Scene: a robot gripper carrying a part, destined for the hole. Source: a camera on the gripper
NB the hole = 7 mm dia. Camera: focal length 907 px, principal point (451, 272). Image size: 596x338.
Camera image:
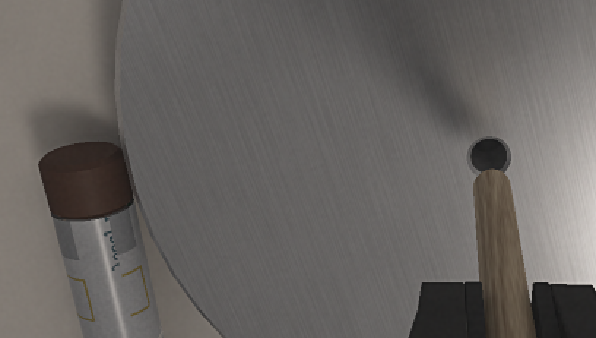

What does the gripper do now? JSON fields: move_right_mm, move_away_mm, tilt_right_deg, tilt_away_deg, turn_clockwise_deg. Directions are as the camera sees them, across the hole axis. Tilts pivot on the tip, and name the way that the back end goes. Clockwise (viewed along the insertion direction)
{"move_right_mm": 0.1, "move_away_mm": 0.0, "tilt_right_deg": 0, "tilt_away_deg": 0, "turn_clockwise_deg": 0}
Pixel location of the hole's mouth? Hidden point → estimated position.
(489, 157)
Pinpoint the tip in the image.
(492, 187)
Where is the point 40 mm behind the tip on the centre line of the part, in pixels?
(504, 296)
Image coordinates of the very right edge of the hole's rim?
(507, 155)
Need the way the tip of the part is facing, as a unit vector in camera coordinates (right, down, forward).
[0.00, -0.45, 0.89]
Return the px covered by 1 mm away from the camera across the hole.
5.0
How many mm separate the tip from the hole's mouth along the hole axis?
15 mm
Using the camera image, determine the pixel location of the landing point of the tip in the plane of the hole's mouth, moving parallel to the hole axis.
(488, 157)
